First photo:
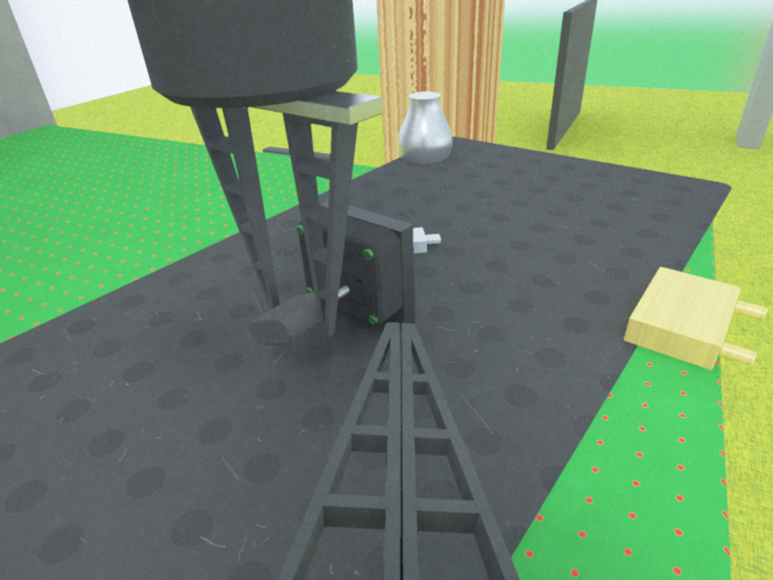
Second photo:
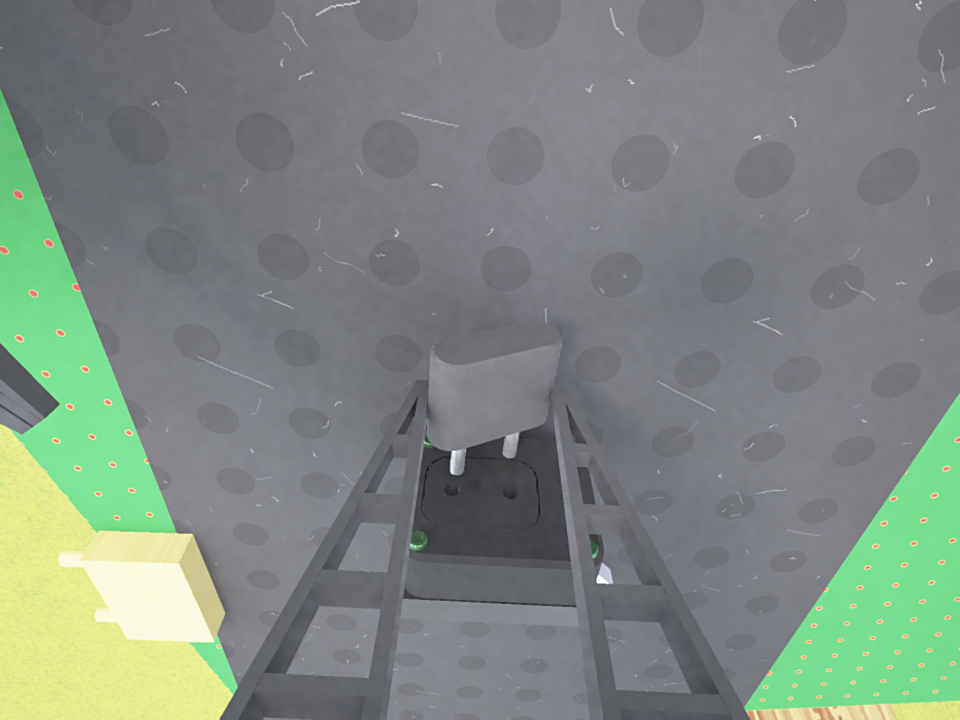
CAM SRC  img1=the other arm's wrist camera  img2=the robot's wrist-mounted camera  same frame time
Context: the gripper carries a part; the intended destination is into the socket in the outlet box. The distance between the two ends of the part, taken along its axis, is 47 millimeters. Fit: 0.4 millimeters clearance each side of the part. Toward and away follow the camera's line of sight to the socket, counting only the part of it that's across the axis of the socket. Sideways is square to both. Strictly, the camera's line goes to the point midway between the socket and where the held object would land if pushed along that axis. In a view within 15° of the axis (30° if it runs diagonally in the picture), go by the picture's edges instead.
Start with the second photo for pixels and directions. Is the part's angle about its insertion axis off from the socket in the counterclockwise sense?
Yes.
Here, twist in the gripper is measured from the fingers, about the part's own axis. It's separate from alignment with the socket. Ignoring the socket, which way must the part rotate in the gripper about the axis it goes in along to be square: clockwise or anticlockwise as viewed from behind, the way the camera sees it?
clockwise
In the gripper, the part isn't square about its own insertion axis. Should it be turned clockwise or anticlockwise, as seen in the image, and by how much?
clockwise, 28°
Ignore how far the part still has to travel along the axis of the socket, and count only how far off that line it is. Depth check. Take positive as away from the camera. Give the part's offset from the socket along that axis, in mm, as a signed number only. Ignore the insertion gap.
+4.8
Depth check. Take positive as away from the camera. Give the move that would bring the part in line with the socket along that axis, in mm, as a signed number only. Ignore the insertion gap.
-4.8
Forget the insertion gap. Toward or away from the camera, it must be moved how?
Toward the camera
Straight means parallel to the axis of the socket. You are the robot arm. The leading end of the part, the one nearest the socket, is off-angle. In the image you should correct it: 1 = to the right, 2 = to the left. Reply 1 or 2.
1
